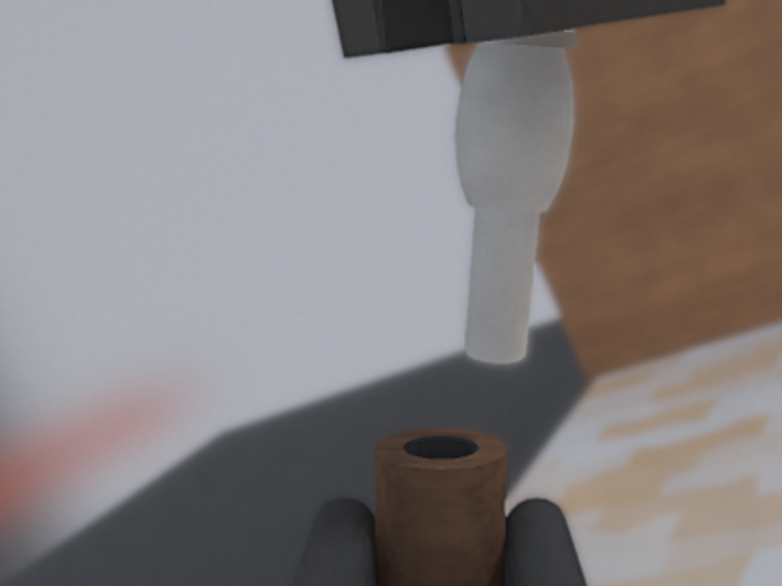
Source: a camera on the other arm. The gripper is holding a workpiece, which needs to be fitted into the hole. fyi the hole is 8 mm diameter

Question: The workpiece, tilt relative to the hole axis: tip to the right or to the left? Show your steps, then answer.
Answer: Tip at [494, 354]
30 mm back along its center line: [518, 74]
If it were straight, that would be at [499, 73]
The difference has a component of 17.9 px to the right
At about 9.74 px/mm, that's 17.9 / 9.74 = 1.8 mm
Its rear end leans asin(1.8 / 30) = 3° that way, so its tip points to the left
Final answer: left
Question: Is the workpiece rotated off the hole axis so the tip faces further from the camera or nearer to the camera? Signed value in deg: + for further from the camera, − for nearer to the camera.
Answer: +6
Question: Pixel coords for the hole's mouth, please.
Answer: [440, 447]
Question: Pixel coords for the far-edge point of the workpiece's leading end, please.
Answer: [494, 344]
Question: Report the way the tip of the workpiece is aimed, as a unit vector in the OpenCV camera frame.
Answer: [-0.07, 0.95, 0.31]
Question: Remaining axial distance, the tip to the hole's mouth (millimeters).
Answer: 10.7 mm
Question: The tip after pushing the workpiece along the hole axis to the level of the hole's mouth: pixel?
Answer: [493, 446]
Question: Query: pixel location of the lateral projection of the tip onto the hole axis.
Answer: [441, 354]
